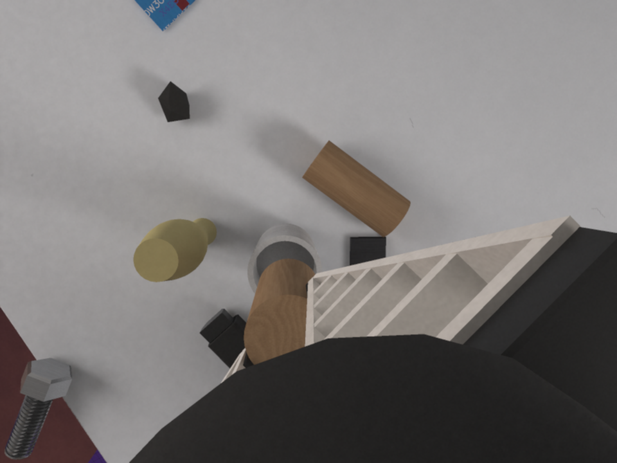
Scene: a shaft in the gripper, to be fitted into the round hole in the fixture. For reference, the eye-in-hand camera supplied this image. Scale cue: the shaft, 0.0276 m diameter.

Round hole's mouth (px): [285, 272]
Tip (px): [288, 288]
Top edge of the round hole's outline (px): [284, 241]
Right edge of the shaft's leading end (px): [318, 288]
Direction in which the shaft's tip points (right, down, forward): [-0.04, -0.12, 0.99]
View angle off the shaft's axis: 14°
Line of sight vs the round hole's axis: 12°
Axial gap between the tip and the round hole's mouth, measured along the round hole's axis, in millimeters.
Can't tell exactly from nearly end-on: about 19 to 42 mm. A look from the side would settle it.
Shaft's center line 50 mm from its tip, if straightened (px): [288, 325]
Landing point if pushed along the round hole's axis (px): [288, 275]
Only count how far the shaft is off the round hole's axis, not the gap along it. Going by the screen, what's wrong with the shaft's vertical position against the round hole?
It's low
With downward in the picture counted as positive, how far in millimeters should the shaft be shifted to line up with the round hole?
-1.7 mm
